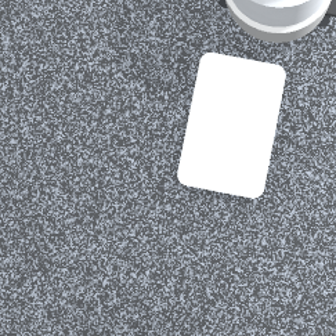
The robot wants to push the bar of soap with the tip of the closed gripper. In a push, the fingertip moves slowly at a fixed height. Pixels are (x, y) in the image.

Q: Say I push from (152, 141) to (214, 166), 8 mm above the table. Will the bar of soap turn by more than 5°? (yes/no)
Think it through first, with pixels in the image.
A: In the image, it goes mostly right.
The center of mass is at (232, 125).
The push's line passes below the center of mass.
Pushing right, below the center of mass, turns it counterclockwise.
Answer: yes
